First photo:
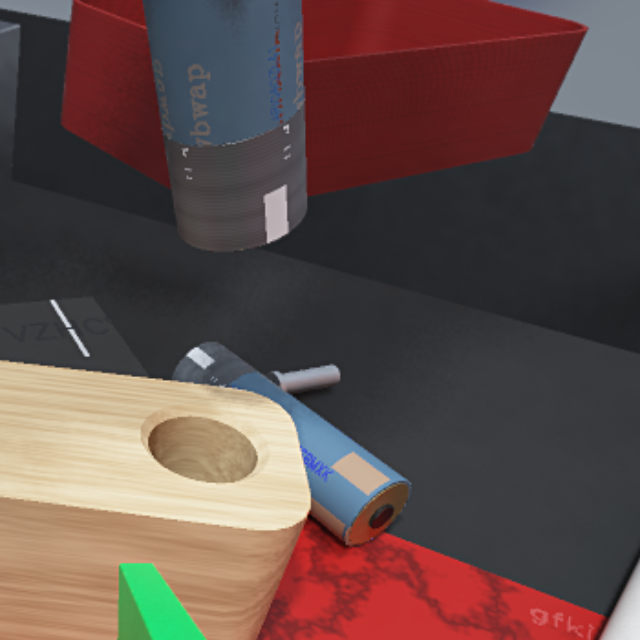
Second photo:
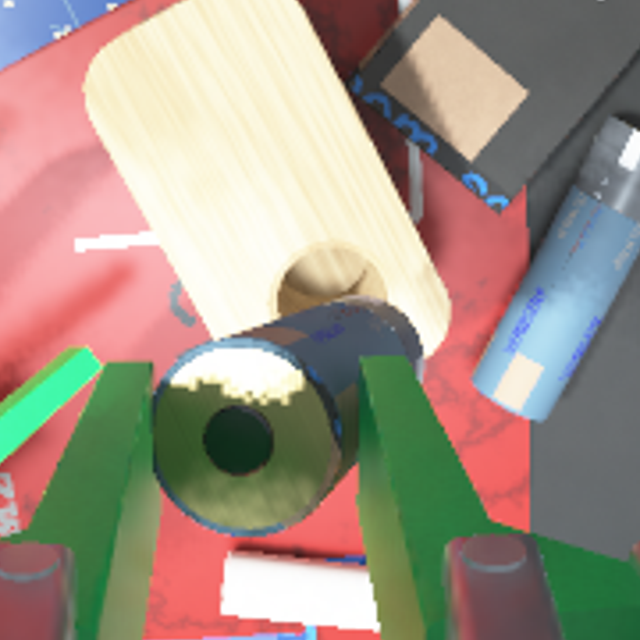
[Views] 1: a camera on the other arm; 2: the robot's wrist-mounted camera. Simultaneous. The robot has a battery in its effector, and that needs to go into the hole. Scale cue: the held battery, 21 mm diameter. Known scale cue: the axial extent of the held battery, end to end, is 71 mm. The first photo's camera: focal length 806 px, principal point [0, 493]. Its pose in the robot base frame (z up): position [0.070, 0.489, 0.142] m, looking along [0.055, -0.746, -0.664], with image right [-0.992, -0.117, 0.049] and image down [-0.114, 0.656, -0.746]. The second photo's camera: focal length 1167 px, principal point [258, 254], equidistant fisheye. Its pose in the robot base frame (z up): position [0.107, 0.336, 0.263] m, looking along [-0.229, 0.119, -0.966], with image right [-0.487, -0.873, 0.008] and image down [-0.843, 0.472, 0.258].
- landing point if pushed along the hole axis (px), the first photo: [186, 430]
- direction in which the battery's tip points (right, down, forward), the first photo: [0.29, 0.66, 0.70]
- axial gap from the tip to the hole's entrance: 44.9 mm
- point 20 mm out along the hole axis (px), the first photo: [227, 356]
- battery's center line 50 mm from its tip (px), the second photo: [286, 409]
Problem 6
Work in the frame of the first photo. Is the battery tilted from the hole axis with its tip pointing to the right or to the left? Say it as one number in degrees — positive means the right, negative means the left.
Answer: 17
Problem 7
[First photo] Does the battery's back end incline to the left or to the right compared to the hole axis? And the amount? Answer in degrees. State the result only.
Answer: left, 17°
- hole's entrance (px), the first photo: [204, 441]
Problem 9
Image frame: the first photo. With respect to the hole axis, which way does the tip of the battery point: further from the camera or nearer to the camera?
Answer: further
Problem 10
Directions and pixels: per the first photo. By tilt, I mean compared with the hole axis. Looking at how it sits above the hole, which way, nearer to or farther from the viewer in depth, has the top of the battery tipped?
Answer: Toward the viewer
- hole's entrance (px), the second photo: [332, 303]
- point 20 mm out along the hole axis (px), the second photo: [340, 336]
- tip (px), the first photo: [240, 217]
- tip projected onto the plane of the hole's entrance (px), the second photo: [339, 281]
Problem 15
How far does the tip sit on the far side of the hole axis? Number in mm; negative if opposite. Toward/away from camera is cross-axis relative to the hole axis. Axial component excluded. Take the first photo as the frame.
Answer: 2.5
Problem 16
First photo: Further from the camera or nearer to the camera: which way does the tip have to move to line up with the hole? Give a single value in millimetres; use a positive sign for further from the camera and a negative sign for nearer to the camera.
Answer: -2.5
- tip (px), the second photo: [360, 360]
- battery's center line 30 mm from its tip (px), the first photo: [223, 29]
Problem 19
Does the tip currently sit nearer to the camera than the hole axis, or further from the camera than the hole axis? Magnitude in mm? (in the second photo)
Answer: nearer, 4.1 mm
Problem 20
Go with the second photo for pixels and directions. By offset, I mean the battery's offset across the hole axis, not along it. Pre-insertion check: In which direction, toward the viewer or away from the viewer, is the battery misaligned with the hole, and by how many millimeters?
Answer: Toward the viewer, 4.1 mm
